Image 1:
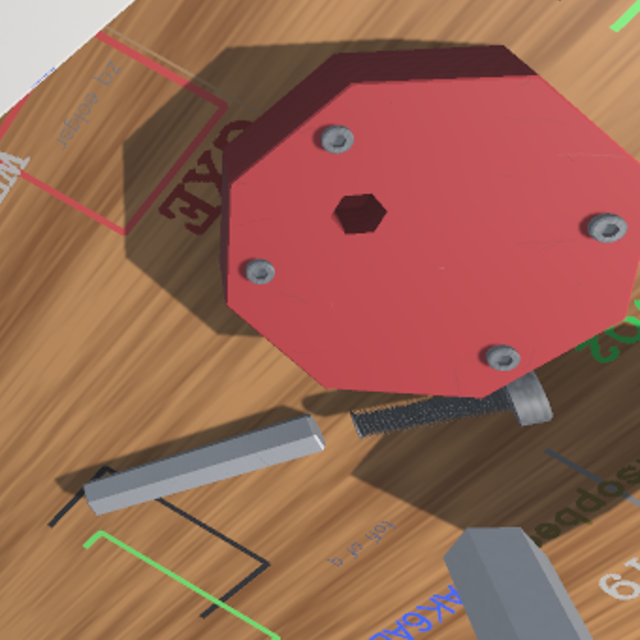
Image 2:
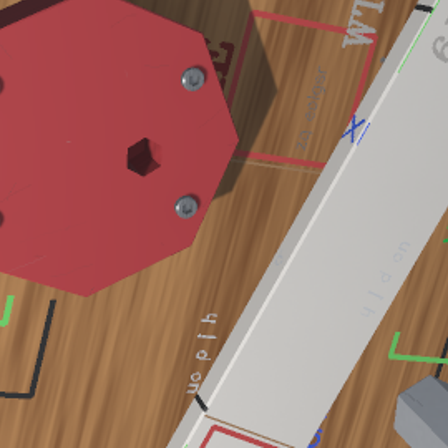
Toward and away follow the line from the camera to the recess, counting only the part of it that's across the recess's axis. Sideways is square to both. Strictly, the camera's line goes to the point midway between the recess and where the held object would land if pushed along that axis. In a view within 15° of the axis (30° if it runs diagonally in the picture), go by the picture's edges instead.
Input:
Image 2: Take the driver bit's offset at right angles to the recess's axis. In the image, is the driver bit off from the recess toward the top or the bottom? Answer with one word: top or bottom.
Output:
bottom

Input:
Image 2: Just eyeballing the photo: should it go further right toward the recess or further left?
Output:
It should go further left.
